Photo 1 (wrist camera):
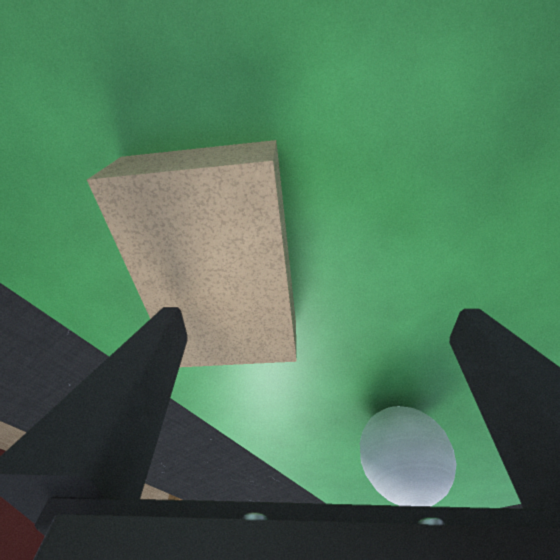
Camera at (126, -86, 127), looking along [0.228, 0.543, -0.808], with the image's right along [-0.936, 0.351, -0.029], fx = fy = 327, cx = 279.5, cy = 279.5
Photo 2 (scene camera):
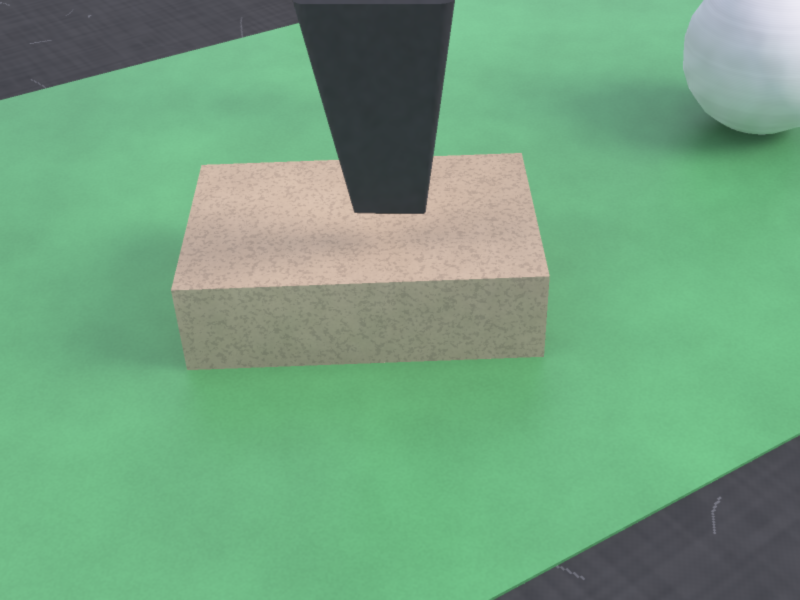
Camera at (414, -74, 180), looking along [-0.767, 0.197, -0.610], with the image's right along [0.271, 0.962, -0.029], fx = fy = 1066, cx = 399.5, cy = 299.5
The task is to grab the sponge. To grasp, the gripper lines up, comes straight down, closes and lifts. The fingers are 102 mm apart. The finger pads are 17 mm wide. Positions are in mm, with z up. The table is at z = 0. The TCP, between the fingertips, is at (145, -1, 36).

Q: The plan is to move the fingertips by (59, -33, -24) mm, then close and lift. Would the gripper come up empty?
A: Yes.

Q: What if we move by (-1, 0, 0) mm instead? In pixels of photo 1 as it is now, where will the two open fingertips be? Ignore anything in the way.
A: (187, 322) and (458, 324)

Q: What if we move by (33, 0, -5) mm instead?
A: (119, 332) and (363, 334)
